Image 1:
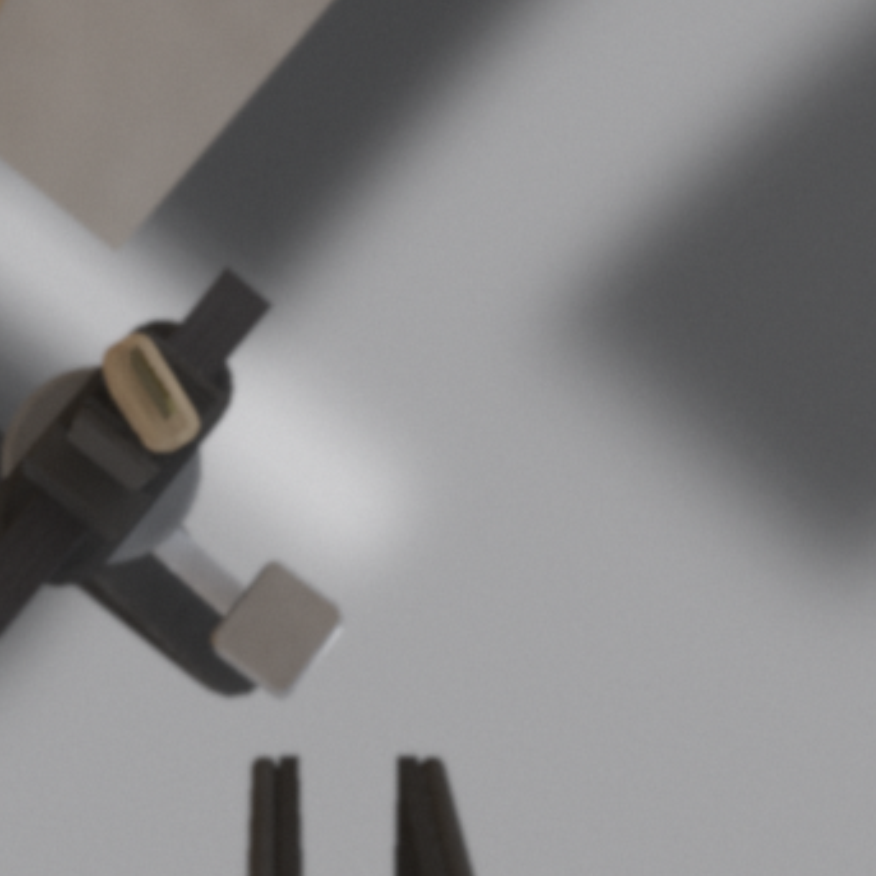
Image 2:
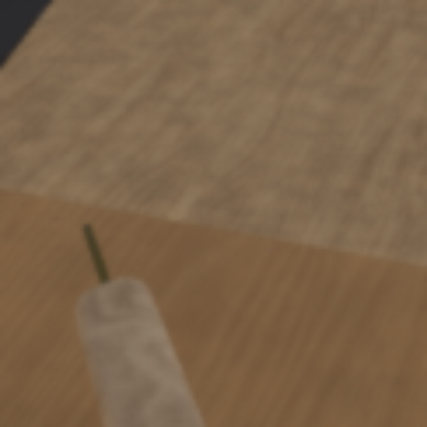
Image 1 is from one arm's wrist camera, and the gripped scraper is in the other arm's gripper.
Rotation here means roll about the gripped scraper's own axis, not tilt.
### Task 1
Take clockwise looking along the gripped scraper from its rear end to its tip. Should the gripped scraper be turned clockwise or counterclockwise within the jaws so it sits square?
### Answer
clockwise
